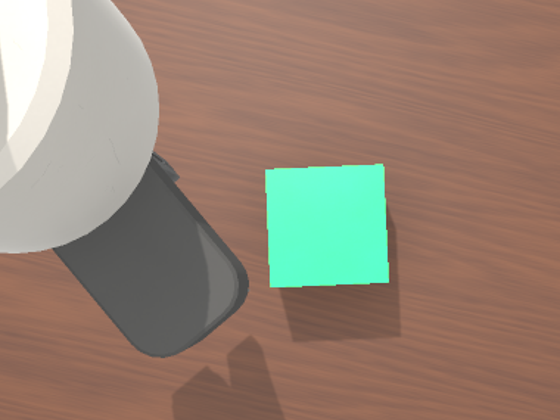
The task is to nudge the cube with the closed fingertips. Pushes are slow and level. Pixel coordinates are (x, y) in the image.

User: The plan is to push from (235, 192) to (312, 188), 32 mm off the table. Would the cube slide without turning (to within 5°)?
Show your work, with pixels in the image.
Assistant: In the image, it goes mostly right.
The center of mass is at (327, 228).
The push's line passes above the center of mass.
Pushing right, above the center of mass, turns it clockwise.
Answer: No.
